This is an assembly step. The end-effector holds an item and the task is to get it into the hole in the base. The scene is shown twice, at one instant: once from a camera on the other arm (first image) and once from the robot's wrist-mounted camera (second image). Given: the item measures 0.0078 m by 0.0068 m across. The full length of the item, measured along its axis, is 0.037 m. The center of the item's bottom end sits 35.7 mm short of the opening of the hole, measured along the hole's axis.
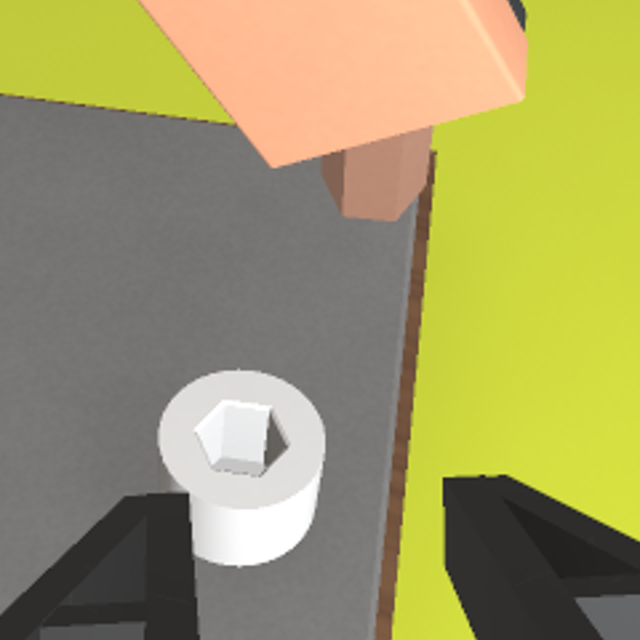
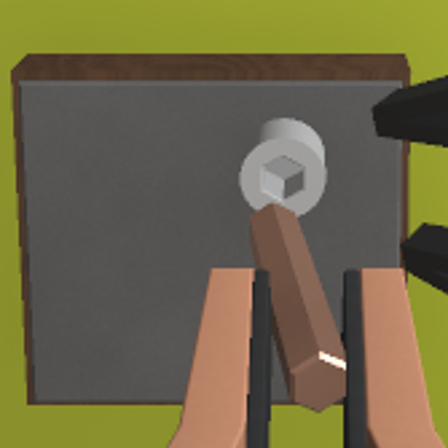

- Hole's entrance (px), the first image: (242, 437)
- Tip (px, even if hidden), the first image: (373, 183)
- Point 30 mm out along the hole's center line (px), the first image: (262, 225)
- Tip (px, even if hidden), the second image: (271, 224)
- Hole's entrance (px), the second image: (282, 178)
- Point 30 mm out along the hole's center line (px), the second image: (277, 257)
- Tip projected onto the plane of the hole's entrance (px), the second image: (279, 136)
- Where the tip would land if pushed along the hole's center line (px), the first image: (328, 444)

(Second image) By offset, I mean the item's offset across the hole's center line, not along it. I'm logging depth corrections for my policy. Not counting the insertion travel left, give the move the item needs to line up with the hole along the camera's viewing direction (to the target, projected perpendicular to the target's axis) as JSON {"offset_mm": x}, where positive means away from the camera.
{"offset_mm": 7.9}

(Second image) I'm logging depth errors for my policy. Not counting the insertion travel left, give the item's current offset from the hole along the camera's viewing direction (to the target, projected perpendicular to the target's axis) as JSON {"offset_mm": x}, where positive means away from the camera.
{"offset_mm": -7.9}

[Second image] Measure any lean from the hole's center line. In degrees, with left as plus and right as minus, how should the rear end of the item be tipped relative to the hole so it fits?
+11°

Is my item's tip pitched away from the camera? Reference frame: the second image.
No.

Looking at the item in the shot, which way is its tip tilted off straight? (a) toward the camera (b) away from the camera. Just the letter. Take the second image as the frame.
a

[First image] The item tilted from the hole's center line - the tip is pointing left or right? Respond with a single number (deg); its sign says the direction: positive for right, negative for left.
3
